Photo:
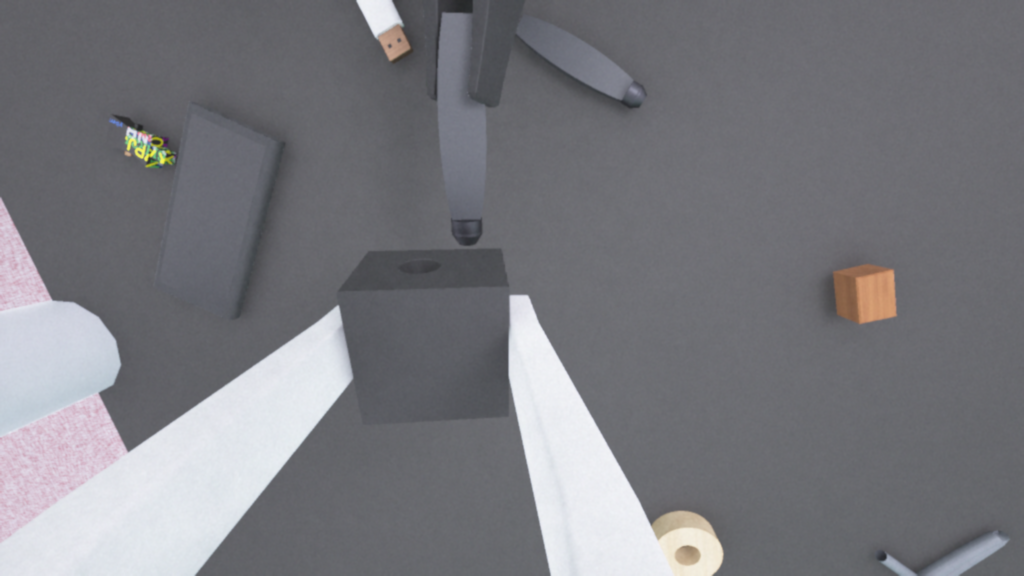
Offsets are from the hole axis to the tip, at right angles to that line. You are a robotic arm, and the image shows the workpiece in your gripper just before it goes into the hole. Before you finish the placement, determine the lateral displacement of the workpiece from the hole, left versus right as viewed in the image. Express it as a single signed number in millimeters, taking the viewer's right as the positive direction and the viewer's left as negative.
+15.9 mm

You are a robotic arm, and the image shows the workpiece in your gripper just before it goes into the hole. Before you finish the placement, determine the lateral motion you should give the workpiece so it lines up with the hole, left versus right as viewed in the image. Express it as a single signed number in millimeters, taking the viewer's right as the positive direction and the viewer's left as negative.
-15.9 mm

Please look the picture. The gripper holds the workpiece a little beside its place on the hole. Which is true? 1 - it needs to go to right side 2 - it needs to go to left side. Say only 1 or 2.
2

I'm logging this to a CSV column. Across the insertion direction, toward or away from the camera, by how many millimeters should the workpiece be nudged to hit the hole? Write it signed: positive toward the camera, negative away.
19.6

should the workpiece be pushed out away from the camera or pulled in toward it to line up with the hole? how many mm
pulled in toward the camera, 19.6 mm
